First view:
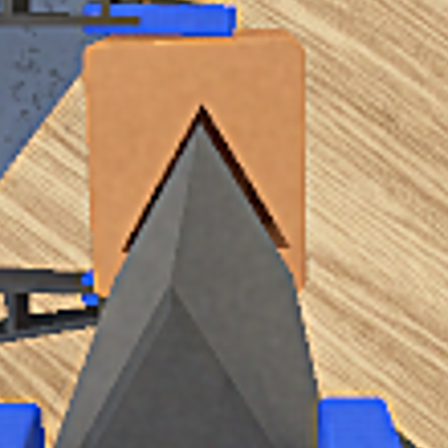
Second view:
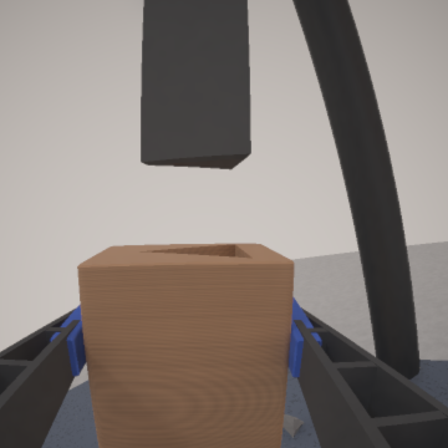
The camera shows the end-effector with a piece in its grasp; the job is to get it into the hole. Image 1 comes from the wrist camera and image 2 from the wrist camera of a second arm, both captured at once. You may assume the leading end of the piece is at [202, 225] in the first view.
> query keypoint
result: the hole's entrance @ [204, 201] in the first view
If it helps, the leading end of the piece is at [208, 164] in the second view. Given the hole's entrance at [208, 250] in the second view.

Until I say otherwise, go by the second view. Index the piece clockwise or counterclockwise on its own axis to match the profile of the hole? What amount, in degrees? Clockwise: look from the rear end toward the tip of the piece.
0°

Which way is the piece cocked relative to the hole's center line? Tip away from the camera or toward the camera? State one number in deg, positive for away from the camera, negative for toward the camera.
0
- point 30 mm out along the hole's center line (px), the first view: [202, 227]
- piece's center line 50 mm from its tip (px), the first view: [196, 283]
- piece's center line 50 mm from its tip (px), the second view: [207, 24]
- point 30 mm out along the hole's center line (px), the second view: [207, 157]
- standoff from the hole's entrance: 27.6 mm
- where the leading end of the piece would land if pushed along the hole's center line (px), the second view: [208, 250]
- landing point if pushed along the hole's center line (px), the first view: [204, 201]
